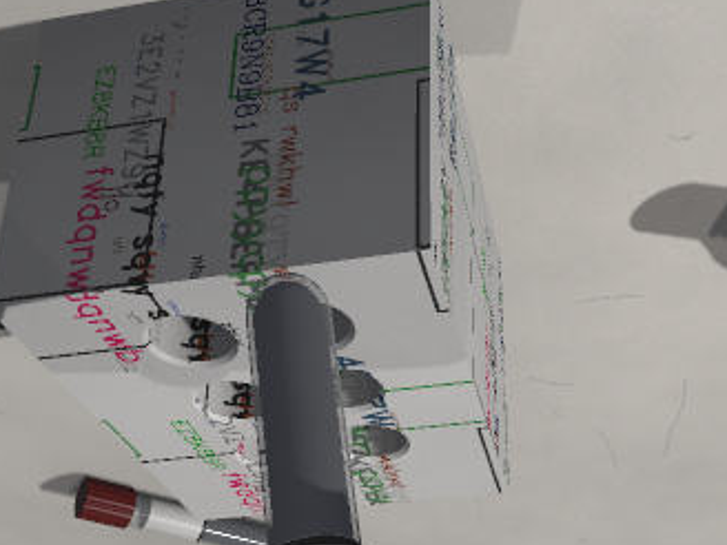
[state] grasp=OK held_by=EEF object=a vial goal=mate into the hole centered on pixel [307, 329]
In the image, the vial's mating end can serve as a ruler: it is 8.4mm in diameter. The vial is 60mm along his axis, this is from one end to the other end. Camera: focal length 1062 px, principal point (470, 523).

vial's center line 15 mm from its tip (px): (299, 411)
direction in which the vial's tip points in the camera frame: [-0.16, -0.91, 0.37]
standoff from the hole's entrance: 6.5 mm
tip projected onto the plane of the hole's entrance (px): (288, 229)
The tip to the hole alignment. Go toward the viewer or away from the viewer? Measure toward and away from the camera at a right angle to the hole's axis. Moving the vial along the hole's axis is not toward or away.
away
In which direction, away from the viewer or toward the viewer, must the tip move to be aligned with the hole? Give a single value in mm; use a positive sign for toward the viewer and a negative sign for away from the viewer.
-17.7
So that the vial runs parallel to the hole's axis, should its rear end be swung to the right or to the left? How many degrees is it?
8 degrees left
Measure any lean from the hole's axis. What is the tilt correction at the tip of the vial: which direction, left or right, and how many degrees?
Right, 8°
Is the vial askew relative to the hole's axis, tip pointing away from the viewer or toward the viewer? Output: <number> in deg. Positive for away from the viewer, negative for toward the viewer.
0
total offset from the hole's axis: 17.9 mm
